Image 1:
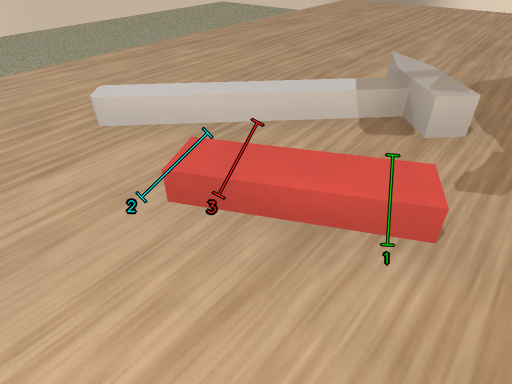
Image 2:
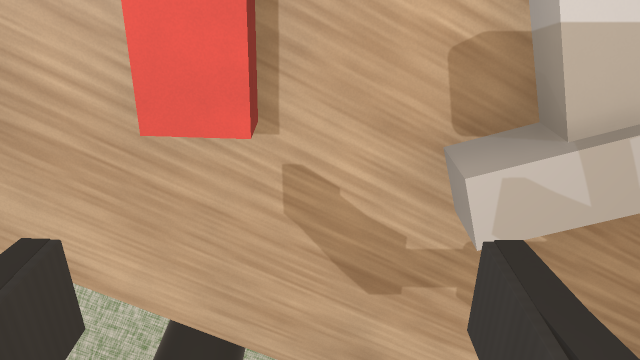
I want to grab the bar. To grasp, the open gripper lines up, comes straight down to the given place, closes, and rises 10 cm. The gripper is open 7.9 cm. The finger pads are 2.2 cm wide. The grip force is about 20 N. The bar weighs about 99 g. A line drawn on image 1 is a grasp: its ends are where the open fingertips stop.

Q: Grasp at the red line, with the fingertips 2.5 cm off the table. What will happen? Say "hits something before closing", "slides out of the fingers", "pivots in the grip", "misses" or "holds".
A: misses
